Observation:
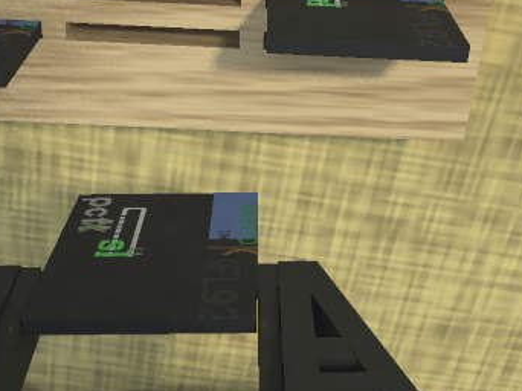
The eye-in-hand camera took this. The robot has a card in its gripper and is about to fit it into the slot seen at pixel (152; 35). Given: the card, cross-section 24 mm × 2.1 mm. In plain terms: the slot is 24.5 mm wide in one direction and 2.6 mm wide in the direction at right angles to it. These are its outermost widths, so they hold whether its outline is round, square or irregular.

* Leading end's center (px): (169, 199)
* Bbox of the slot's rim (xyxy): [65, 22, 239, 48]
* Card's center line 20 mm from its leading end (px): (152, 270)
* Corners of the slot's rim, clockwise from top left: (65, 22), (239, 30), (239, 48), (66, 40)
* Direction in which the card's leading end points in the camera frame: [0.00, -0.45, 0.89]
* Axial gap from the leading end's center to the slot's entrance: 1.66 cm
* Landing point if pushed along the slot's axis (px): (179, 146)

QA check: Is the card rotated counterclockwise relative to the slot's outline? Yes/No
Yes

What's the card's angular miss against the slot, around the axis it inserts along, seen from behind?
4 degrees counterclockwise

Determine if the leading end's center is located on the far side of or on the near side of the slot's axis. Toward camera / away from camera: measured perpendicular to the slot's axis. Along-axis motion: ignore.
Far side

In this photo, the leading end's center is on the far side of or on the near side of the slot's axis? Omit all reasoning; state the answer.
Far side

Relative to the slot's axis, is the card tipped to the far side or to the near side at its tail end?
Near side

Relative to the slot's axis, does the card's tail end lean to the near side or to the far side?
Near side
